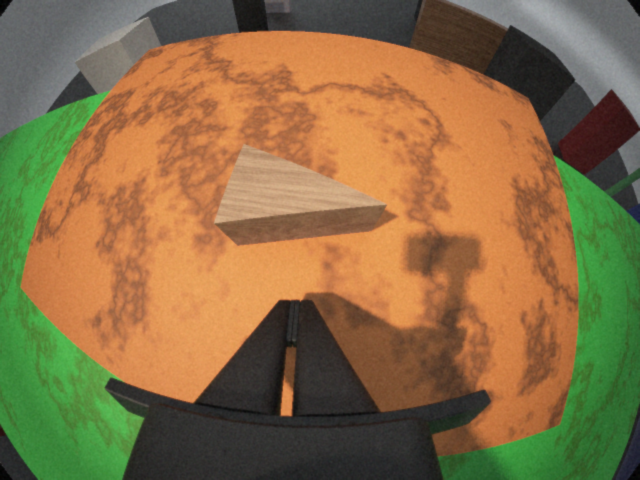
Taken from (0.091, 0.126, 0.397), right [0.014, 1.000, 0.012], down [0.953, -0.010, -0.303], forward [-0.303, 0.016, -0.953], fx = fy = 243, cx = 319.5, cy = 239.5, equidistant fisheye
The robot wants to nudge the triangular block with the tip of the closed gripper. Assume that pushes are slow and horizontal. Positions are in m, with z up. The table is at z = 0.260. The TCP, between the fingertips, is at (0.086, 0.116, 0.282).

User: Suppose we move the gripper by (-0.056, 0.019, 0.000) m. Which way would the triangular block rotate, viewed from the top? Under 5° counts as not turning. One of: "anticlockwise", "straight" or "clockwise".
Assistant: anticlockwise

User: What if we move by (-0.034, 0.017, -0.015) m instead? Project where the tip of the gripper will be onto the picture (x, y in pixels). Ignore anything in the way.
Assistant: (329, 242)

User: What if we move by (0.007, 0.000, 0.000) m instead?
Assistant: (295, 317)
